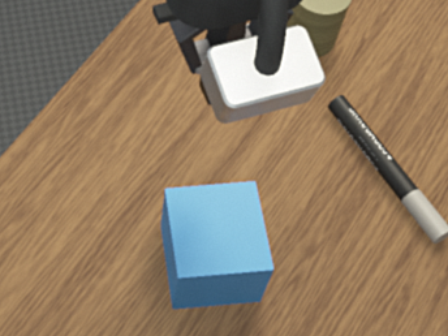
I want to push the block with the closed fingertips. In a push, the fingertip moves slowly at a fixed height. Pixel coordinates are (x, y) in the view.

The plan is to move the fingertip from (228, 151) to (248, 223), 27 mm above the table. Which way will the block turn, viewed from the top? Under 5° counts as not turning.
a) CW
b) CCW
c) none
a
